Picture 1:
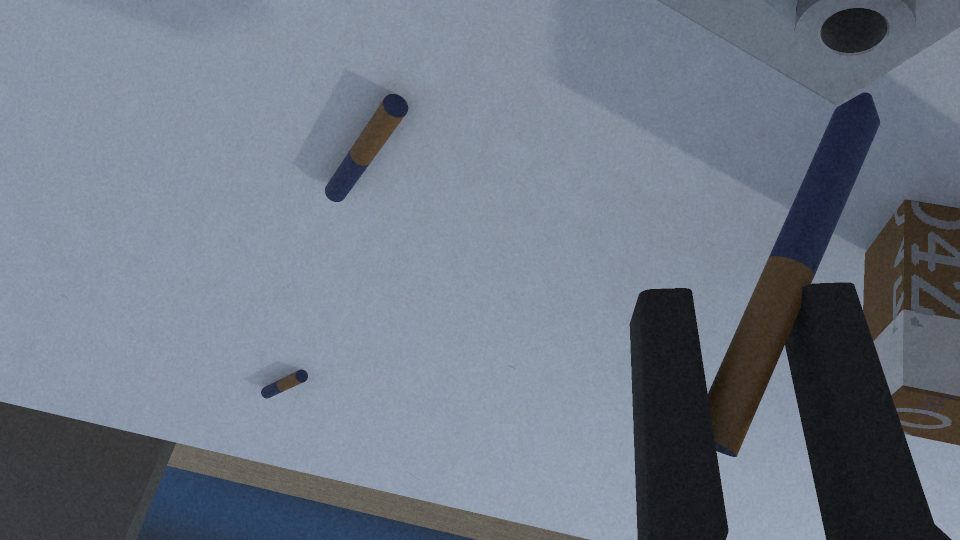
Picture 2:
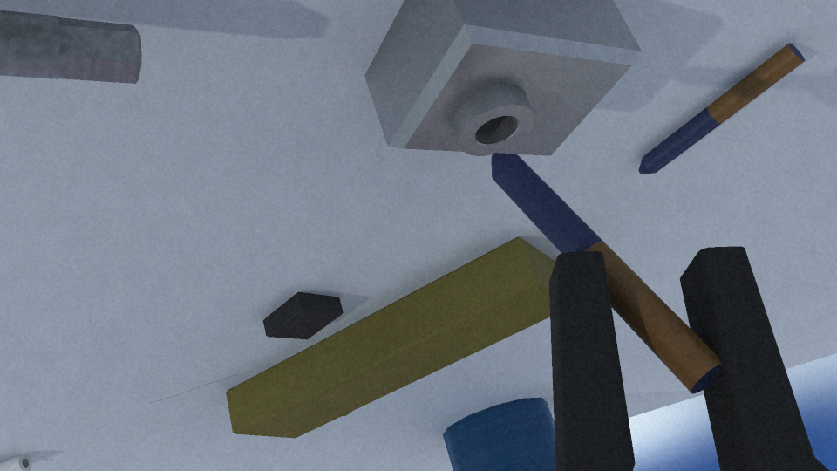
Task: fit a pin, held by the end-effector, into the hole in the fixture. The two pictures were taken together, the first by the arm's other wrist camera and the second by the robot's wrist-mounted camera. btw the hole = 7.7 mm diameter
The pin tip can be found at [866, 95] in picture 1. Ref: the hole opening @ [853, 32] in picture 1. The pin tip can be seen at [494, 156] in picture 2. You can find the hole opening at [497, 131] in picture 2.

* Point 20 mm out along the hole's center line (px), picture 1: [847, 161]
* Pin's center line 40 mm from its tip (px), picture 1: [740, 382]
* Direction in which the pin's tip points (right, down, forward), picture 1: [0.46, -0.86, 0.21]
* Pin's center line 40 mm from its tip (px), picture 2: [664, 332]
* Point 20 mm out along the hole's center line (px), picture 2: [538, 229]
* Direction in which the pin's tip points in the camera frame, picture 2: [-0.50, -0.64, 0.58]
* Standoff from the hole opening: 7 mm
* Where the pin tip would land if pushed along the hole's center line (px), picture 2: [481, 123]
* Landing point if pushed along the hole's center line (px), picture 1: [867, 55]

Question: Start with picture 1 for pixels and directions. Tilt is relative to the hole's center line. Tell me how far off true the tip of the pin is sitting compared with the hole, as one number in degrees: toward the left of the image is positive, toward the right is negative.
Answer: -17°

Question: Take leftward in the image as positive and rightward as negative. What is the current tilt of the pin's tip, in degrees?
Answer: -17°

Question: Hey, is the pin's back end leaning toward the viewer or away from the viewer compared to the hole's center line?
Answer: Away

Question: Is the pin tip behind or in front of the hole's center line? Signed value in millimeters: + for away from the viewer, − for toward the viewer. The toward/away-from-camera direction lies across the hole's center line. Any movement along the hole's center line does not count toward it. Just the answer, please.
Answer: 4

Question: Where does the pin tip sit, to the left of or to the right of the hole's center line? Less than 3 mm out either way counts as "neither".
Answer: neither
